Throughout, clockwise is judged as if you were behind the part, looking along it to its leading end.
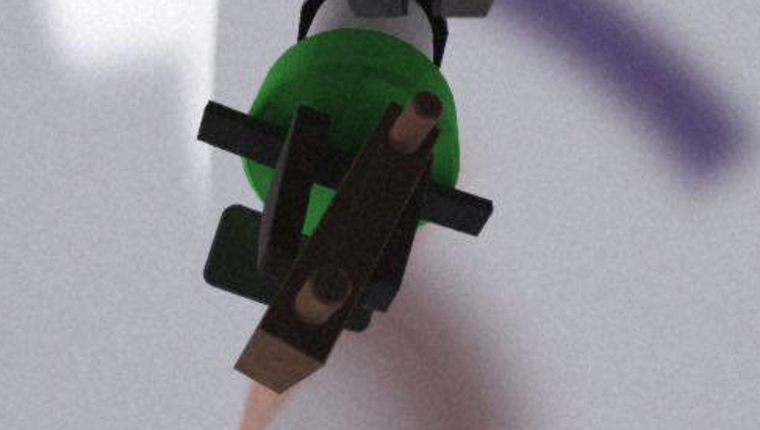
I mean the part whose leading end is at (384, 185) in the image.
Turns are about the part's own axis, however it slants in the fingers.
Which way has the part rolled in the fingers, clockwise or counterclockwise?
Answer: counterclockwise
